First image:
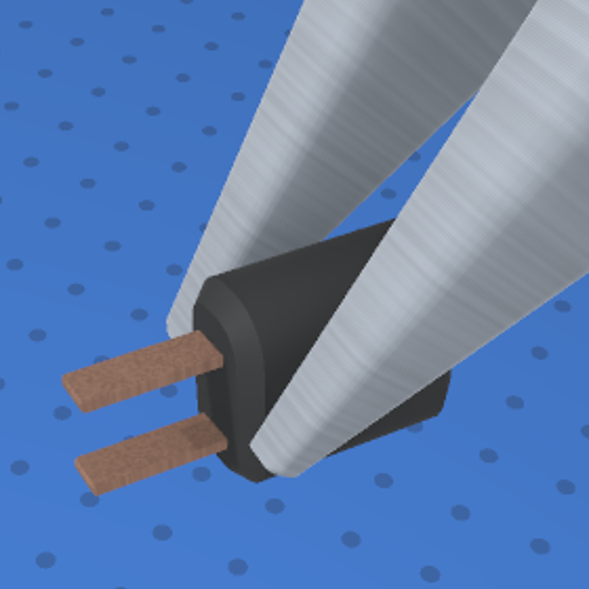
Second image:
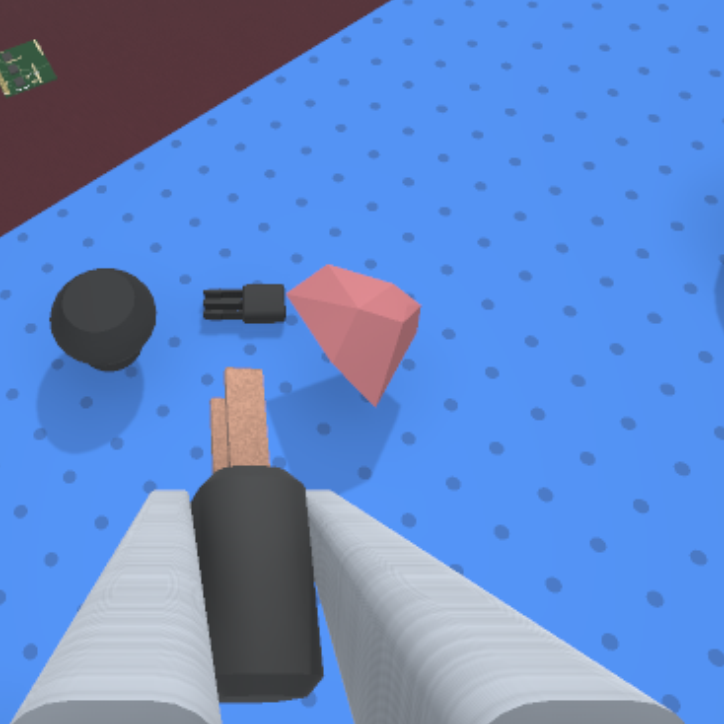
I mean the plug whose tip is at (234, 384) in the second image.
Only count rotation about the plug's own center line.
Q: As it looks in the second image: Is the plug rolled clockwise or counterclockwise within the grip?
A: clockwise

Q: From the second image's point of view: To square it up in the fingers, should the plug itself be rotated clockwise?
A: no

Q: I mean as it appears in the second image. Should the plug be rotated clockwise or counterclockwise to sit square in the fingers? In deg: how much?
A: 7° counterclockwise

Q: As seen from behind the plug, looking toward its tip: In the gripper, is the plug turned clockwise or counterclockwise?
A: clockwise
